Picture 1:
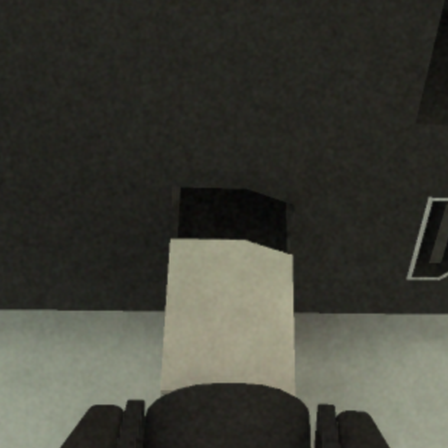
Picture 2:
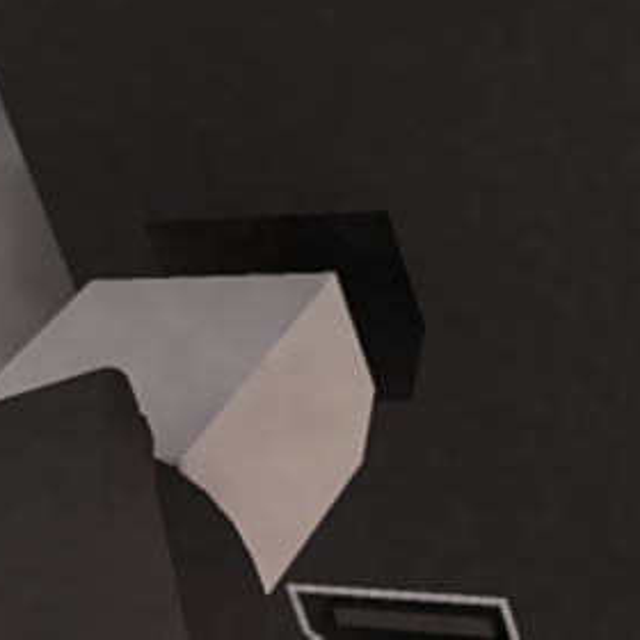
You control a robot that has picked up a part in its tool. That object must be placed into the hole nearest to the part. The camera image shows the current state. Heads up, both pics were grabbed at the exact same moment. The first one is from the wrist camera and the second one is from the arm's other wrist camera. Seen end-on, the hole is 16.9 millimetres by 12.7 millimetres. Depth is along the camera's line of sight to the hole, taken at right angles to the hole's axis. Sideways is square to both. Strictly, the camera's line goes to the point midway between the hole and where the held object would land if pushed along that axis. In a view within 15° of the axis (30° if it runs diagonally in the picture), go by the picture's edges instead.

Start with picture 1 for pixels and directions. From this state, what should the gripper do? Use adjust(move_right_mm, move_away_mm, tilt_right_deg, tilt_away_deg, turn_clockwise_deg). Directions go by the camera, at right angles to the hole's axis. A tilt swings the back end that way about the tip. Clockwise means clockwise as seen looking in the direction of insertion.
adjust(0.1, 0.0, 0, 0, 0)
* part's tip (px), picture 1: (230, 283)
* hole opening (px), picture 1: (232, 236)
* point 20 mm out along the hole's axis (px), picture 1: (228, 406)
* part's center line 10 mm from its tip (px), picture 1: (228, 369)
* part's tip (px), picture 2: (244, 367)
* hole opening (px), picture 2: (293, 310)
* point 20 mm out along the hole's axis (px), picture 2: (114, 524)
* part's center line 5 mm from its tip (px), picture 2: (201, 419)
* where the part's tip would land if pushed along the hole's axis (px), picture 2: (292, 309)
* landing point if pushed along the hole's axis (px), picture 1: (231, 236)
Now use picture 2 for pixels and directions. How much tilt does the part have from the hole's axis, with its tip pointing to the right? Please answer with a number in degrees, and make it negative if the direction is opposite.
0.0
